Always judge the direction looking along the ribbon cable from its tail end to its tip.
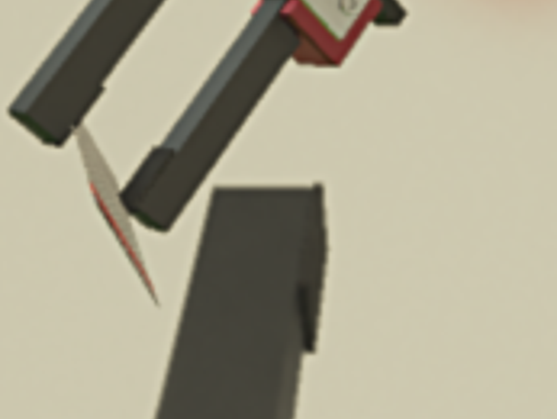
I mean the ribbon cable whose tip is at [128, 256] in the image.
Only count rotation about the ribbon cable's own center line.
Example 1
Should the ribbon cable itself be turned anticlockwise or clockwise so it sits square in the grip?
Clockwise

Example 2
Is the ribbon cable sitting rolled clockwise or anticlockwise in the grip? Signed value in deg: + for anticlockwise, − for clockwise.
+18
